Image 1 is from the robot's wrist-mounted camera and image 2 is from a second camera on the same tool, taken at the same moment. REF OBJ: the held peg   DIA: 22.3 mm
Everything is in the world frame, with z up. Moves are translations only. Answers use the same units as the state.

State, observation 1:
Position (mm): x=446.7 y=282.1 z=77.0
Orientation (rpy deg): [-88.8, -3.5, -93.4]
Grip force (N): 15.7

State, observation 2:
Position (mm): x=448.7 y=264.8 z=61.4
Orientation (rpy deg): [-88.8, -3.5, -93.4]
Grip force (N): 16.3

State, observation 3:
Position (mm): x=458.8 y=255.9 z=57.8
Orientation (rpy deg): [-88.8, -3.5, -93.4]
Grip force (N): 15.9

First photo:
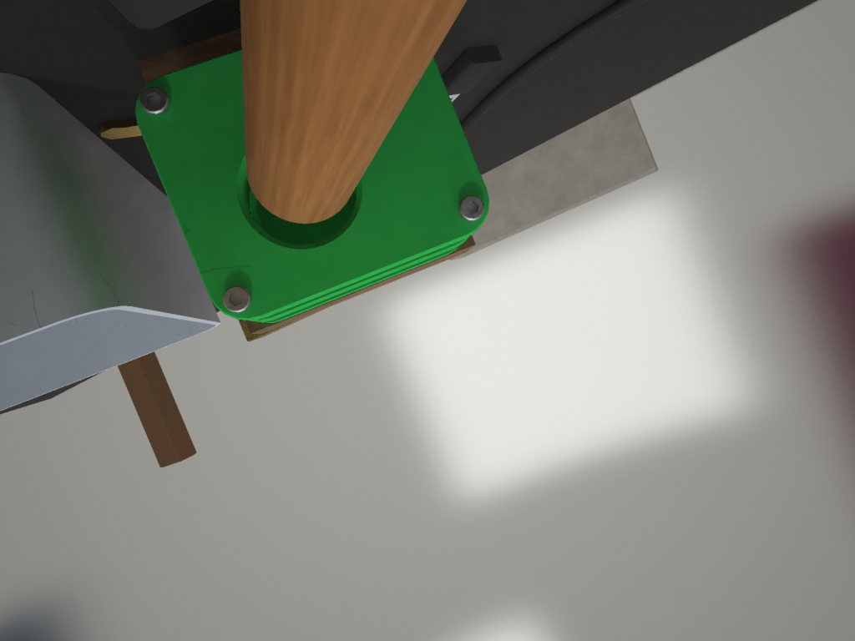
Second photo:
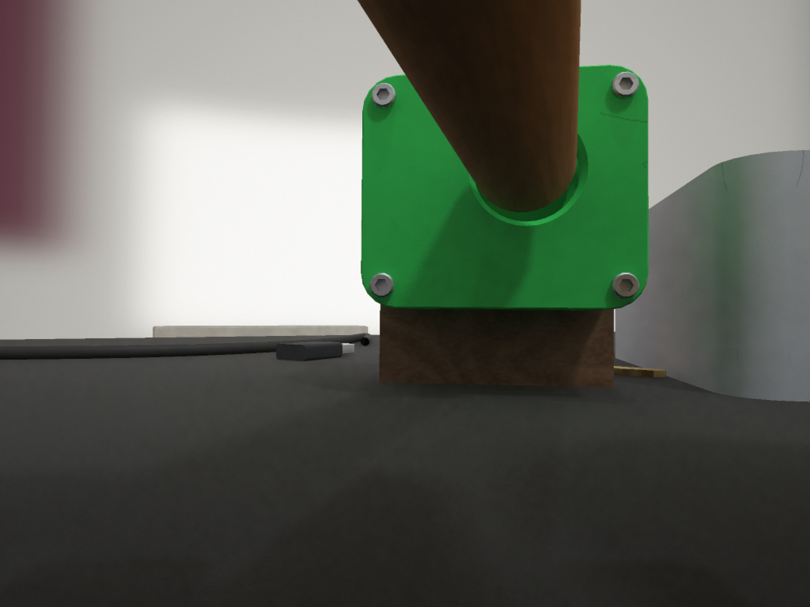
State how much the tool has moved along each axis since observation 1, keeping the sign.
x=12.1 y=-26.2 z=-19.2
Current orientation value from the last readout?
[-88.8, -3.5, -93.4]
